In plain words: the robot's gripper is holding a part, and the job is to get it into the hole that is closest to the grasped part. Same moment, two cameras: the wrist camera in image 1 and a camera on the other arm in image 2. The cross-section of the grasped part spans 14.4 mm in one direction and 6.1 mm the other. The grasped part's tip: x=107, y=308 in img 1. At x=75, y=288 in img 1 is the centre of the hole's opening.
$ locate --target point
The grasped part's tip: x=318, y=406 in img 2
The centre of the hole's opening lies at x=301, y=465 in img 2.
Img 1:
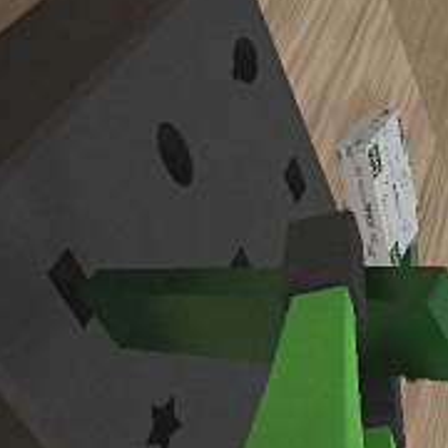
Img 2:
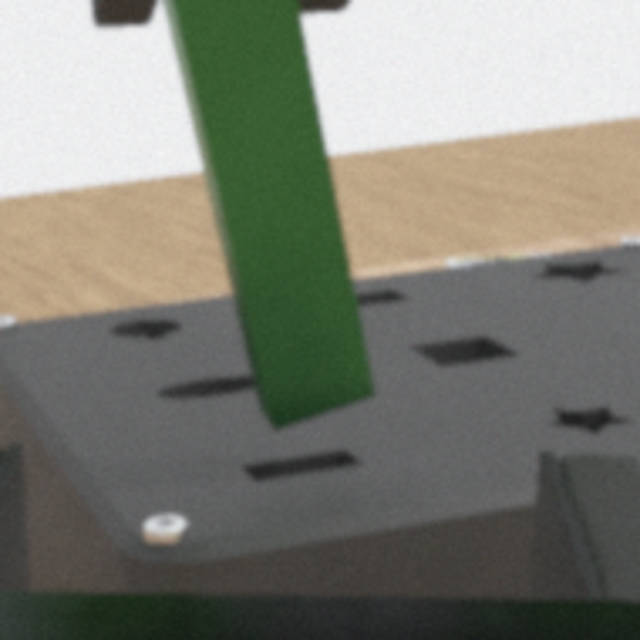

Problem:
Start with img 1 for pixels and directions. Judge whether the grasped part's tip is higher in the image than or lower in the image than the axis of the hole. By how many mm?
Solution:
lower, 3.4 mm
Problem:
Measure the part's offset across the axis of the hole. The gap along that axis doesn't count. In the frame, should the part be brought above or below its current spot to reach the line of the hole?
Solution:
Above
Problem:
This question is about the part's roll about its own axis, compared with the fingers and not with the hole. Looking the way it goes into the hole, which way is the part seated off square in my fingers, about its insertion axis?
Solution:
Counterclockwise
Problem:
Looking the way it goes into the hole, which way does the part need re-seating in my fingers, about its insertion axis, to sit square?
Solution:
Clockwise
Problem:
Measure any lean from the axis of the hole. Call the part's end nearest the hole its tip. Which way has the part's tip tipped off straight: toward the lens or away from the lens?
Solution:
Away from the lens, by 17°.
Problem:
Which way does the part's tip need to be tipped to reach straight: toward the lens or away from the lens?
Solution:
Toward the lens, by 17°.
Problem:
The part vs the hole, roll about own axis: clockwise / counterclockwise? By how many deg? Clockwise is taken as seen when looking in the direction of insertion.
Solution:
clockwise, 2°
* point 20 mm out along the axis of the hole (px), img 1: x=159, y=291
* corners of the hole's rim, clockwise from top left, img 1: x=67, y=247, x=102, y=302, x=83, y=329, x=46, y=273
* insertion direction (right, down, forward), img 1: [-0.91, 0.07, 0.40]
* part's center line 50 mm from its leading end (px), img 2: x=240, y=47
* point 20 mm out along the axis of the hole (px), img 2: x=294, y=321
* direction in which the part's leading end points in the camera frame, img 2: [0.19, 0.82, 0.54]
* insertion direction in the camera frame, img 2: [0.05, 0.94, 0.33]
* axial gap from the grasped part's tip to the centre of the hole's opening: 9.0 mm
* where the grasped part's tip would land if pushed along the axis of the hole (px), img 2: x=321, y=469
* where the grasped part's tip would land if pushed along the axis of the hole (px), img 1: x=70, y=306
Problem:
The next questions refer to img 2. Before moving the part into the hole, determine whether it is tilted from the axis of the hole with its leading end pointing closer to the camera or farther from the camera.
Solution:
farther
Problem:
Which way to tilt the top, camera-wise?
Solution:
Away from the camera.
